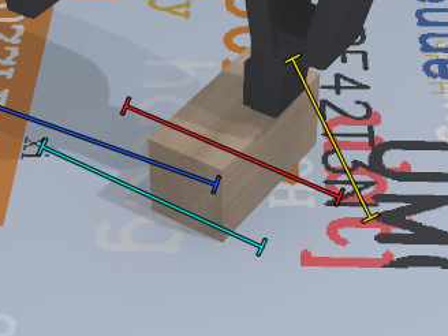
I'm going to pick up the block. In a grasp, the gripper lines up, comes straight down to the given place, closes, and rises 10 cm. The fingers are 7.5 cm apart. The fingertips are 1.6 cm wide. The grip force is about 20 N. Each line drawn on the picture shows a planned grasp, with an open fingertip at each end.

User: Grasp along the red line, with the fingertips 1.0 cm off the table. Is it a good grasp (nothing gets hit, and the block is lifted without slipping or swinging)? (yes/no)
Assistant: yes
